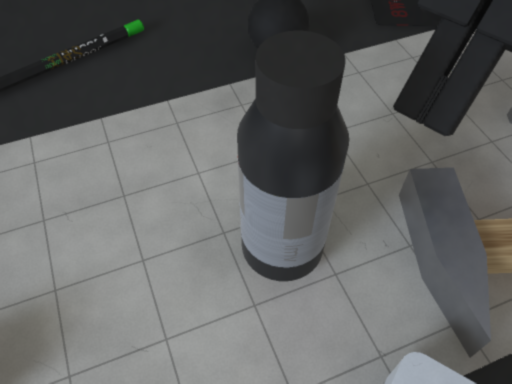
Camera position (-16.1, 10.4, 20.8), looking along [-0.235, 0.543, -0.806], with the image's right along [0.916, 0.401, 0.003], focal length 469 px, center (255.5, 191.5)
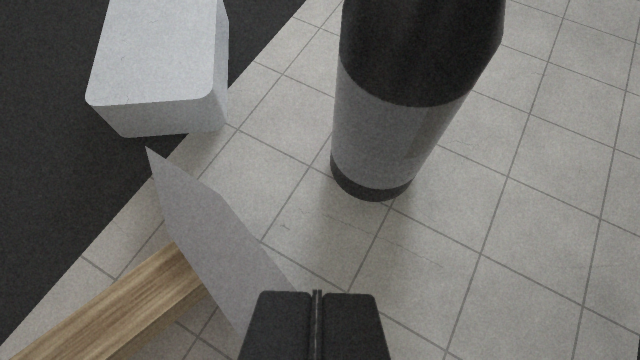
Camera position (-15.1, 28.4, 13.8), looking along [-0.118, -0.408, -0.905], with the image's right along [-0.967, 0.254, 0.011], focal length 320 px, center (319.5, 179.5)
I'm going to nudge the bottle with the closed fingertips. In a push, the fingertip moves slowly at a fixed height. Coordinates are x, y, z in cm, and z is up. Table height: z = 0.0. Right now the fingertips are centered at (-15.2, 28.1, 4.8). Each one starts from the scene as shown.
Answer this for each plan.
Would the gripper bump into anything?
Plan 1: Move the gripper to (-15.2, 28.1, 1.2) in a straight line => Yes
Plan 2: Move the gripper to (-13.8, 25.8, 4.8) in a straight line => No
